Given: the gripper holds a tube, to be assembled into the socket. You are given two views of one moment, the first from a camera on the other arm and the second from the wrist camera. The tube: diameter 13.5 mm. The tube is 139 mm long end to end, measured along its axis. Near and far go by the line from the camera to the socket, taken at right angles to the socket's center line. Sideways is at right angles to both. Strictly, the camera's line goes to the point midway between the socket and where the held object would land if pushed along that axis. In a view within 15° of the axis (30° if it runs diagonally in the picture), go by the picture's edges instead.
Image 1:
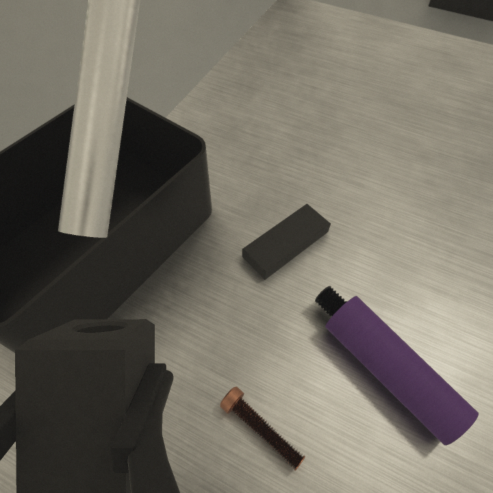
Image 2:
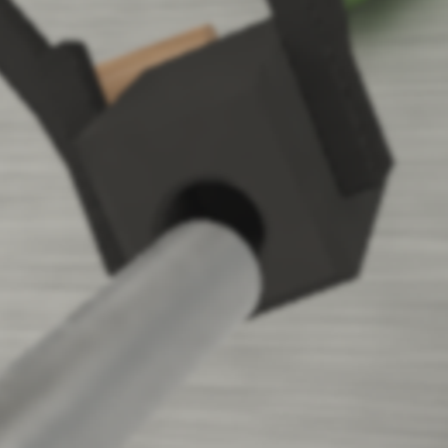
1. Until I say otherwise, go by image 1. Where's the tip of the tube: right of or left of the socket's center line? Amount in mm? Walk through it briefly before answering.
Tip at (83, 233), socket at (100, 326)
Gap along the axis ≈ 27.8 mm
Pushed straight in, it lands at (83, 327)
Its miss has a component of 17.1 px left
Scale that way ≈ 3.62 px/mm
Offset = 17.1 / 3.62 = 4.7 mm
=> 4.7 mm left
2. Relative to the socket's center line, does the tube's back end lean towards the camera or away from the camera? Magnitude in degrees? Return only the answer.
6 degrees towards
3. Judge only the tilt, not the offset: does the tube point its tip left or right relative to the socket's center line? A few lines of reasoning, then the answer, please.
Tip at (83, 233)
50 mm back along its center line: (106, 62)
If it were straight, that would be at (81, 64)
The difference has a component of 24.8 px right
At about 3.73 px/mm, that's 24.8 / 3.73 = 6.6 mm
Its back end leans asin(6.6 / 50) = 8° that way, so its tip points left
=> Left
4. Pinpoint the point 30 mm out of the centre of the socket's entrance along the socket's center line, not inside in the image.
(100, 226)
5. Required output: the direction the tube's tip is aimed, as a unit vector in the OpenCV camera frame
[-0.16, 0.99, 0.06]
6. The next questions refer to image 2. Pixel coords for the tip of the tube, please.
(205, 277)
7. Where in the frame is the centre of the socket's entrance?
(211, 233)
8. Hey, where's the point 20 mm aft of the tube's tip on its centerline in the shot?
(142, 335)
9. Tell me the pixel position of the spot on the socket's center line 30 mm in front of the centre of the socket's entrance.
(169, 305)
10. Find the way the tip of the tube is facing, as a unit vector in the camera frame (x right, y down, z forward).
[0.33, -0.24, 0.91]
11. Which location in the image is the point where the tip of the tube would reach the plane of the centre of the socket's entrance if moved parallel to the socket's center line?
(240, 213)
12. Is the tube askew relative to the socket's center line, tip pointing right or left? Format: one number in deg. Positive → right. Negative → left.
8
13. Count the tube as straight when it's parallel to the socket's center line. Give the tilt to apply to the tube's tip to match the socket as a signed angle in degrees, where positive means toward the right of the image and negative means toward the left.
-8°
